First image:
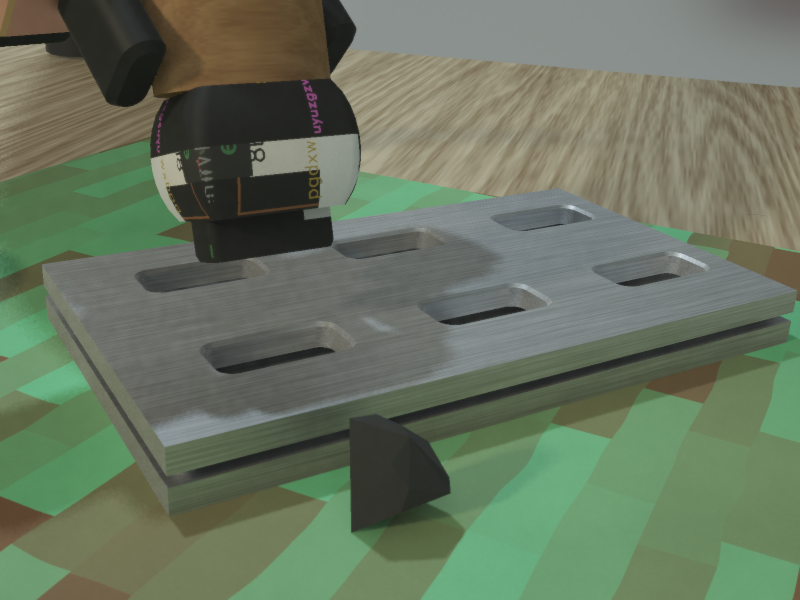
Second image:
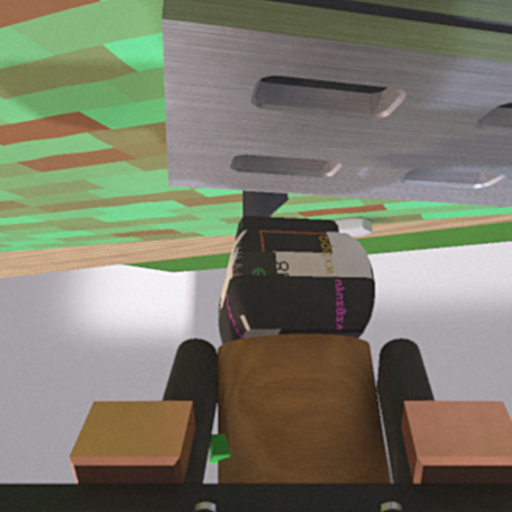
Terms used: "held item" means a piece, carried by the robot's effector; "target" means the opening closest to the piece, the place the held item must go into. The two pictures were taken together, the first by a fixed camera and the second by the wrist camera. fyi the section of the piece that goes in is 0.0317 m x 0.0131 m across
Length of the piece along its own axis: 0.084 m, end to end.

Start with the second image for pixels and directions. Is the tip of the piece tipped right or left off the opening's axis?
Left
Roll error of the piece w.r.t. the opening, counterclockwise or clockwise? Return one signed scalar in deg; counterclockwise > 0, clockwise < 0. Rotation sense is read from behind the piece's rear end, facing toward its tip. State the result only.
-0.5
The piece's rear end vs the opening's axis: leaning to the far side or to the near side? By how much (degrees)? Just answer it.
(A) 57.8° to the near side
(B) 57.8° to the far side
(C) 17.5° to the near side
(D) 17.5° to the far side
C
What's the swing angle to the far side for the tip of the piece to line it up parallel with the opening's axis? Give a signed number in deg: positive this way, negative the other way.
-17.5
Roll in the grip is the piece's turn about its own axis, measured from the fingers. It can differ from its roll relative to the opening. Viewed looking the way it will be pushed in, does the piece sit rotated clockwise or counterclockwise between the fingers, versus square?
clockwise
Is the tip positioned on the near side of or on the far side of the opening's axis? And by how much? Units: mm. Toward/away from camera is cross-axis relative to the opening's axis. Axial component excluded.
5.3 mm to the near side
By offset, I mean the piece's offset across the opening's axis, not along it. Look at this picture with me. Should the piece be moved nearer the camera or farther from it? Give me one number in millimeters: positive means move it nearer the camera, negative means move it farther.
-5.3 mm
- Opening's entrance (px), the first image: [278, 345]
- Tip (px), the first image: [266, 253]
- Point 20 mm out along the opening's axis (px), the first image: [278, 269]
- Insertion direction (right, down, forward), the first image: [-0.04, 0.92, 0.39]
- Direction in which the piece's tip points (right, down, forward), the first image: [0.11, 0.99, 0.13]
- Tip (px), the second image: [286, 227]
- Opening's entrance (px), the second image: [285, 166]
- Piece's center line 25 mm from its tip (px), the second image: [292, 302]
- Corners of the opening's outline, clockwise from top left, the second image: [236, 154], [341, 162], [328, 177], [231, 170]
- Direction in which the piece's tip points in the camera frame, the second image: [-0.08, -0.84, 0.54]
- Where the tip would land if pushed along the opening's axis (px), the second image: [286, 161]
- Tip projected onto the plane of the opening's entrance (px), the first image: [267, 337]
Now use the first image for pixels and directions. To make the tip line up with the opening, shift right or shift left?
Right
